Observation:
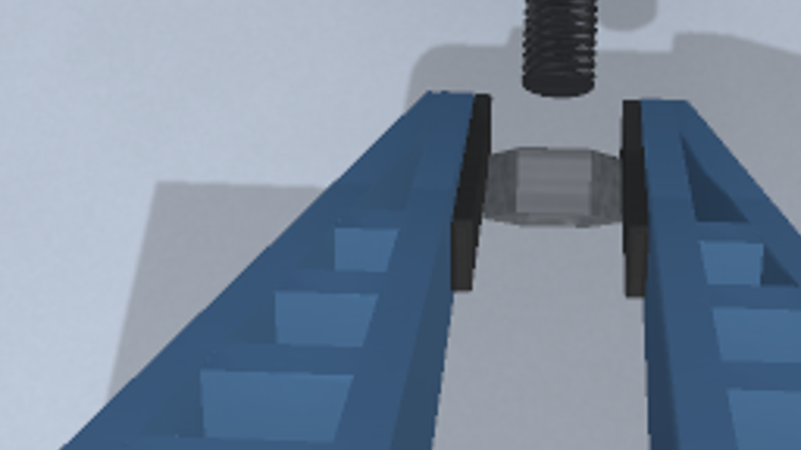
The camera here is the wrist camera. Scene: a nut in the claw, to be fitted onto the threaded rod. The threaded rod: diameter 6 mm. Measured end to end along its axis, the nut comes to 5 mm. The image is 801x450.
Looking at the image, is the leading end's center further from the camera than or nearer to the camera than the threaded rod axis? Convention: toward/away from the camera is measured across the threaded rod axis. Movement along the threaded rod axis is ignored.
Further

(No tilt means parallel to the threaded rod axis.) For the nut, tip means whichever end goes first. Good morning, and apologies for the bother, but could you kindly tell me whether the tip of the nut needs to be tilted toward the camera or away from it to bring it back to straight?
Away

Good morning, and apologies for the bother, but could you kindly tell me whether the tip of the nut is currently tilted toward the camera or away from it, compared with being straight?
Toward

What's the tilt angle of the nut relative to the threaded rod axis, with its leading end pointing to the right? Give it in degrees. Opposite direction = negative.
-1
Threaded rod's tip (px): (558, 86)
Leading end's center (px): (555, 156)
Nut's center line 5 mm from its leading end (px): (553, 219)
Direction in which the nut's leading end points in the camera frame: [0.03, -0.98, 0.19]
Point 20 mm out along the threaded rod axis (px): (548, 339)
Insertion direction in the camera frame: [0.03, -0.94, 0.33]
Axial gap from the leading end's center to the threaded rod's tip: 5.0 mm
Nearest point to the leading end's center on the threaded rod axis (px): (555, 147)
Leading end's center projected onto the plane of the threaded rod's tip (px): (557, 96)
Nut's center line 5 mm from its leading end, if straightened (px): (552, 217)
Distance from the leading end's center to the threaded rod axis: 2.4 mm
